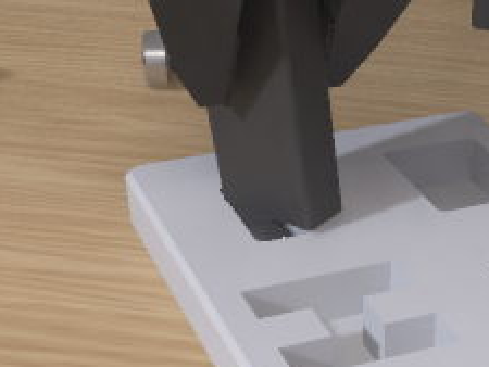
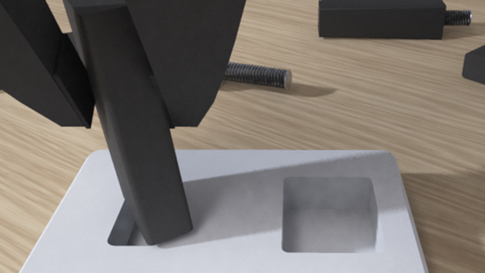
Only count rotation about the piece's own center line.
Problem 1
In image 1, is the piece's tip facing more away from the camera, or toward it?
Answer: Away

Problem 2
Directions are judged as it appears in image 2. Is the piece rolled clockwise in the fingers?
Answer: No

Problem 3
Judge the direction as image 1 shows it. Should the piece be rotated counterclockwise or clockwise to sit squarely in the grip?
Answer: Clockwise
